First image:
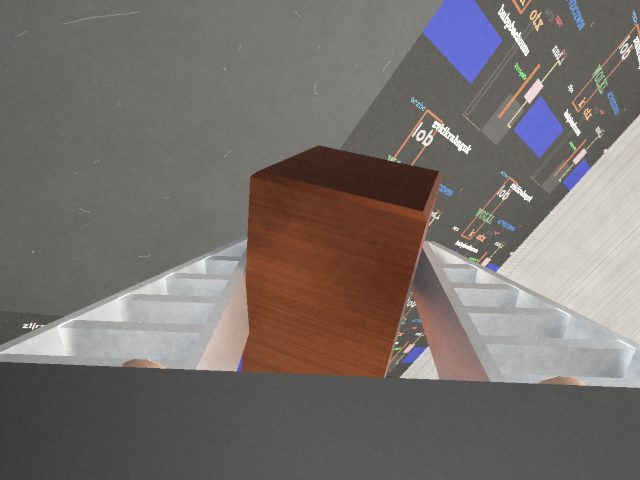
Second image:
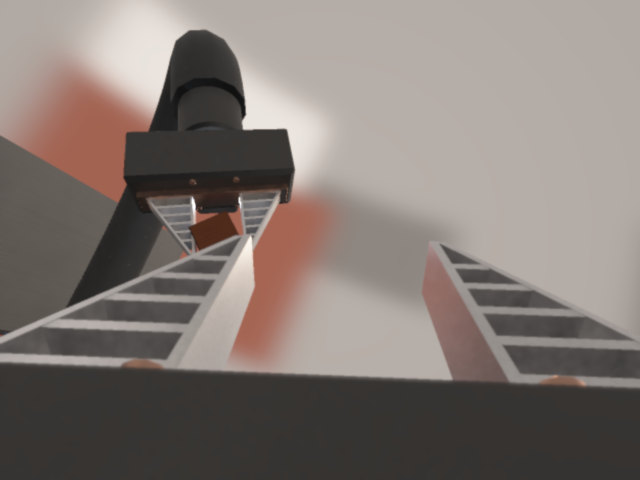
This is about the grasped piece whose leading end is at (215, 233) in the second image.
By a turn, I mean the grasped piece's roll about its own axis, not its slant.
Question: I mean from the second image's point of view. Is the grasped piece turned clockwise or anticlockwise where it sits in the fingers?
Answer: Anticlockwise
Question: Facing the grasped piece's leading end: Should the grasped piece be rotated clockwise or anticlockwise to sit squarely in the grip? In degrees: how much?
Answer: Clockwise, 19 deg
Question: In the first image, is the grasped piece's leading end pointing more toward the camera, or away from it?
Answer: Away
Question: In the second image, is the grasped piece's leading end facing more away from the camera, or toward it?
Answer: Toward
